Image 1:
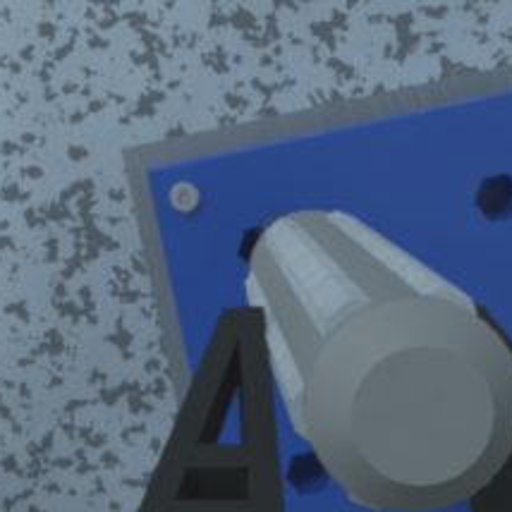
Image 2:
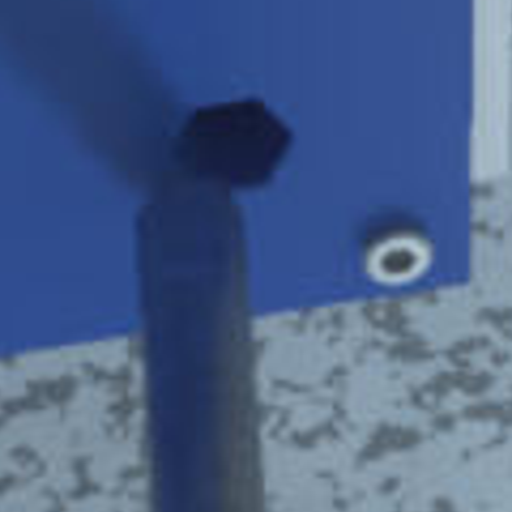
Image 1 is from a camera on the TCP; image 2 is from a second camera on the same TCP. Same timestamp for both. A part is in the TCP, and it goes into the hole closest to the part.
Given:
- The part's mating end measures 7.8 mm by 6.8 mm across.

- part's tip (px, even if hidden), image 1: [280, 232]
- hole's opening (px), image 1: [262, 248]
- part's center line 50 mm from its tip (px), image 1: [313, 274]
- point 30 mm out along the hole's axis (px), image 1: [277, 273]
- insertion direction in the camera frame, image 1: [0.00, -0.12, 0.99]
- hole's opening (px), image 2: [231, 148]
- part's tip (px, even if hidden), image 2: [188, 210]
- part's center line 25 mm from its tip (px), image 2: [206, 493]
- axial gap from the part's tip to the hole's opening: 2.5 mm
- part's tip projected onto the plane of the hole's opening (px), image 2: [187, 183]
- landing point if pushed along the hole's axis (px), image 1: [279, 230]
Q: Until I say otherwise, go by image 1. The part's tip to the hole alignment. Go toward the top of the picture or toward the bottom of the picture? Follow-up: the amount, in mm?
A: down, 3.2 mm
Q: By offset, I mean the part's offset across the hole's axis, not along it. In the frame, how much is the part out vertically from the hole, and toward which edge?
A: 3.2 mm, toward the top edge
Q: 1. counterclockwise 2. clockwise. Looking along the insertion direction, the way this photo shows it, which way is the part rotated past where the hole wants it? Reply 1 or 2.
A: 2
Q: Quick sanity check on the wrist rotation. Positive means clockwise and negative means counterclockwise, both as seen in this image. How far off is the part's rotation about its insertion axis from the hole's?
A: 12°
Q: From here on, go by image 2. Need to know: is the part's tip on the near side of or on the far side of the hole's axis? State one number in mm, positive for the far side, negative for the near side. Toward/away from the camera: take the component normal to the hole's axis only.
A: +2.7
